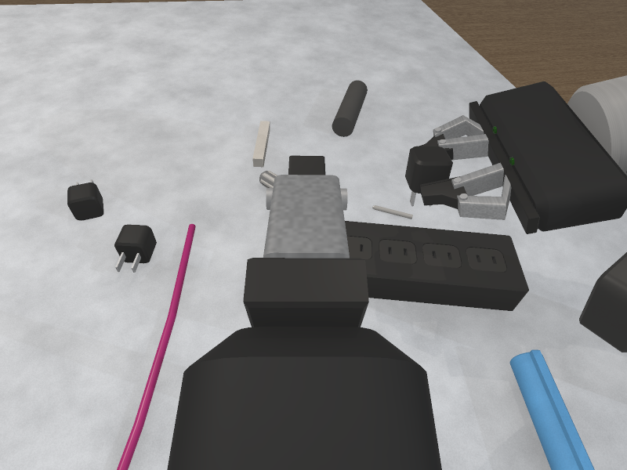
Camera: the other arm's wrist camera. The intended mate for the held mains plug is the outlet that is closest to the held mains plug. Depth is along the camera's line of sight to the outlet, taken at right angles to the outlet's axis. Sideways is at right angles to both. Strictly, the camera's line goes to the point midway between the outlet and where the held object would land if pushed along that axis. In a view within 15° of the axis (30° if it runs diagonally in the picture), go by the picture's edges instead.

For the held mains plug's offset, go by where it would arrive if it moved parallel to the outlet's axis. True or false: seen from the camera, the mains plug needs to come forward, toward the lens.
True
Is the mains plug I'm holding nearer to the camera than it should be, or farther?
It's farther than it should be.
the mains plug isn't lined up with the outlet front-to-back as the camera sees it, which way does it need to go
forward, toward the camera
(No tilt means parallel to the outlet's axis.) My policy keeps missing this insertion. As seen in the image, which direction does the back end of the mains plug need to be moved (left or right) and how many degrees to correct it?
Right, 5 degrees
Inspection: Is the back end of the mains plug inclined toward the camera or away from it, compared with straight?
The back end is inclined 9° away from the camera.
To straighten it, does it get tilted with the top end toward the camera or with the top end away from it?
Top toward
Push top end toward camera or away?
toward
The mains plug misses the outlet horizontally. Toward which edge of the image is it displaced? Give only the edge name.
right
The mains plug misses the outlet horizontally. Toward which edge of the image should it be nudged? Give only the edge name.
left
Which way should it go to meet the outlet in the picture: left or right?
Left
